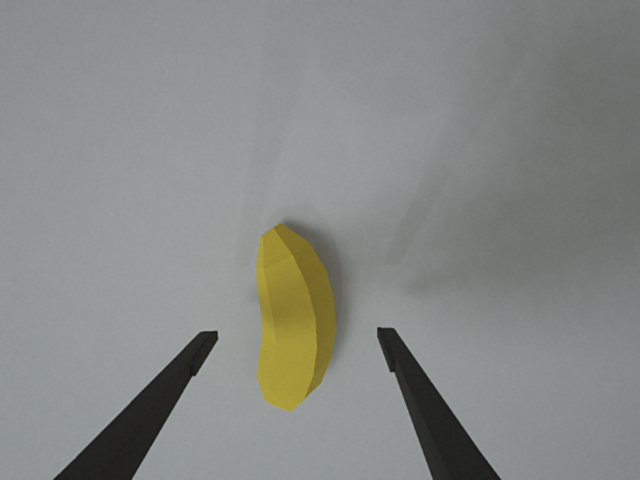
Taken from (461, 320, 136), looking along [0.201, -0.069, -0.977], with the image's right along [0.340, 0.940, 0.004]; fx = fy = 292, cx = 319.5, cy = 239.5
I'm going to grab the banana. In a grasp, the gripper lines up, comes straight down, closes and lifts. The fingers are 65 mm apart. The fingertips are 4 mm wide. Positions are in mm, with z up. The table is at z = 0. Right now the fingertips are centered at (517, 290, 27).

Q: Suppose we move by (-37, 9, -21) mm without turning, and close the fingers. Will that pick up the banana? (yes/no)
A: no

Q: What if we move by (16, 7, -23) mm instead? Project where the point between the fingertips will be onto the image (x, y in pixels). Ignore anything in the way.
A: (325, 331)

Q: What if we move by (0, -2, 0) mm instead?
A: (292, 334)

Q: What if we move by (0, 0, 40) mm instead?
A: (287, 407)

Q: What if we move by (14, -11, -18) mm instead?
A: (288, 345)
